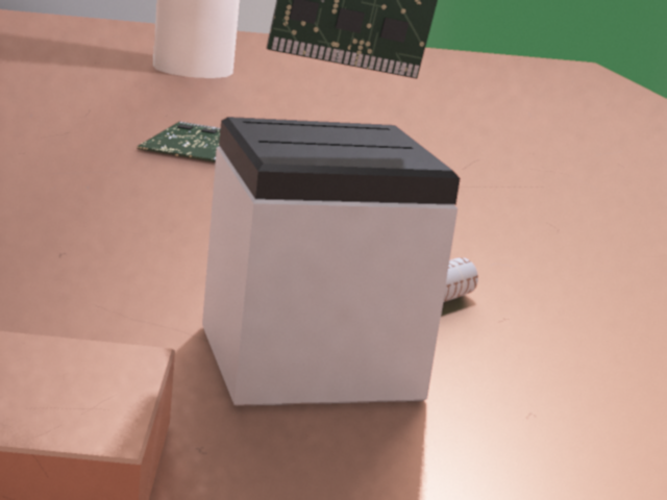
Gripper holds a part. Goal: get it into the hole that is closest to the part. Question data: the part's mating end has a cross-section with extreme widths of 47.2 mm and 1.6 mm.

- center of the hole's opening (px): (337, 144)
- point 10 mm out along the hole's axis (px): (341, 111)
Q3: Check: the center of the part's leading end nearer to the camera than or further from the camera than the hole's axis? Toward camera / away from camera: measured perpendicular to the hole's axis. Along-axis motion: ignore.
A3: further
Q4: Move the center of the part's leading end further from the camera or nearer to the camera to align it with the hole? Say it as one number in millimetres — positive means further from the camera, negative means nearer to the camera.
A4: -4.6
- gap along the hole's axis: 23.1 mm
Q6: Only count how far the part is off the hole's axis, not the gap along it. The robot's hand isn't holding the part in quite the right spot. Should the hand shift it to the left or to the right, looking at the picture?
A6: It should shift it to the right.
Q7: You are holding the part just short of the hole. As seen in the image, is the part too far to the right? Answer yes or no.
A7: No
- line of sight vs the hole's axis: 76 degrees
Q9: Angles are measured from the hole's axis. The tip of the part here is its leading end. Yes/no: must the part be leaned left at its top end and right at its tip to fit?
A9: yes
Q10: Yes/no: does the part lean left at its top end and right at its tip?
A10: no
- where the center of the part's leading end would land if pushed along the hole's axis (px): (334, 140)
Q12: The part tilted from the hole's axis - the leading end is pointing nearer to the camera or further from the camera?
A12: nearer
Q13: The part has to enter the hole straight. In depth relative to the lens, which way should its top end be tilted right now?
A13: Toward the lens
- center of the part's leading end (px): (343, 64)
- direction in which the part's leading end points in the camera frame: [-0.23, 0.93, 0.29]
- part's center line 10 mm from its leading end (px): (351, 30)
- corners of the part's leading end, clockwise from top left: (267, 49), (414, 77), (416, 79), (268, 50)
